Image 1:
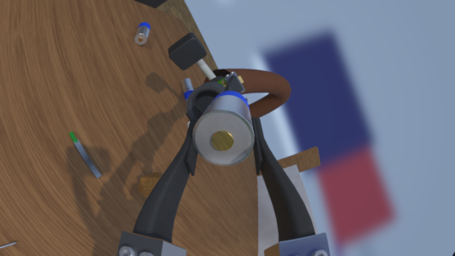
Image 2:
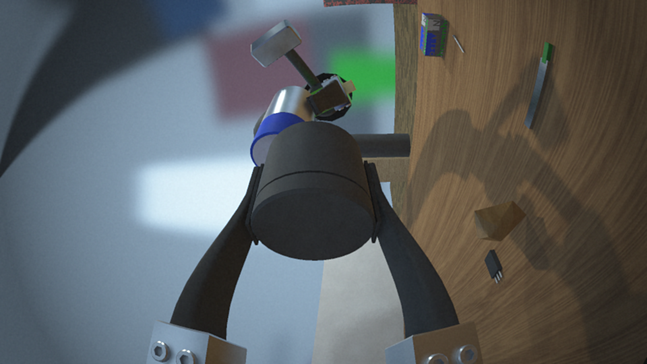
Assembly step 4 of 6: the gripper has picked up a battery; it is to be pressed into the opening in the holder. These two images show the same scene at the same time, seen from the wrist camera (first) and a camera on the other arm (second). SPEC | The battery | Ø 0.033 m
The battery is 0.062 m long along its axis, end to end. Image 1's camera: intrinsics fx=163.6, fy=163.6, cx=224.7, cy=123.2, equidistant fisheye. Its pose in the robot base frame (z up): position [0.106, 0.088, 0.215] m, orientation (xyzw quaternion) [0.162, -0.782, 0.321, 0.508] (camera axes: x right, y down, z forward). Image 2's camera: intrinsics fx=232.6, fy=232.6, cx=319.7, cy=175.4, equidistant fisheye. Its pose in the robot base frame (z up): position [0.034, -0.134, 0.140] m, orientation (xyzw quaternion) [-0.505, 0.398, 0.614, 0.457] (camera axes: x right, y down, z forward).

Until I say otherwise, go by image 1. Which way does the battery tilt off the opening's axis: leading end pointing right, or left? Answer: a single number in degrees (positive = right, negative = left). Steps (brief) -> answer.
Leading end at (230, 109)
50 mm back along its center line: (224, 132)
If it were straight, that would be at (229, 132)
The difference has a component of 4.9 px left
At about 1.72 px/mm, that's 4.9 / 1.72 = 2.8 mm
Its back end leans asin(2.8 / 50) = 3° that way, so its leading end points right
Answer: 3

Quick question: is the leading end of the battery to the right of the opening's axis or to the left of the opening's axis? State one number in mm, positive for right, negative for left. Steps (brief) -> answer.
Leading end at (230, 109), opening at (207, 107)
Gap along the axis ≈ 16.3 mm
Pushed straight in, it lands at (230, 105)
Its miss has a component of 22.3 px right
Scale that way ≈ 1.03 px/mm
Offset = 22.3 / 1.03 = 21.7 mm
Answer: 21.7

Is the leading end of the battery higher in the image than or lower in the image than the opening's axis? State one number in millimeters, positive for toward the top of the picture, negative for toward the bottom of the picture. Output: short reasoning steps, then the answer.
Leading end at (230, 109), opening at (207, 107)
Gap along the axis ≈ 16.3 mm
Pushed straight in, it lands at (230, 105)
Its miss has a component of 2.7 px toward the top of the picture
Scale that way ≈ 1.0 px/mm
Offset = 2.7 / 1.0 = 2.7 mm
Answer: 2.7

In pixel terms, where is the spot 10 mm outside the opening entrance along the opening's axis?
(206, 110)

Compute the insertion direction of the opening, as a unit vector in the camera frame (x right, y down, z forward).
[0.03, -0.35, 0.94]

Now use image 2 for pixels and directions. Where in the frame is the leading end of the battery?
(278, 157)

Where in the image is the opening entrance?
(314, 162)

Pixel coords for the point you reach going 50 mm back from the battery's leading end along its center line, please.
(291, 112)

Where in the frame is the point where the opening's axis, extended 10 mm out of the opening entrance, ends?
(314, 149)

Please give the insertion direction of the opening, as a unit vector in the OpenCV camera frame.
[0.00, 0.67, -0.74]

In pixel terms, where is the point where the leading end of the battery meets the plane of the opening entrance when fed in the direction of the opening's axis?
(274, 177)
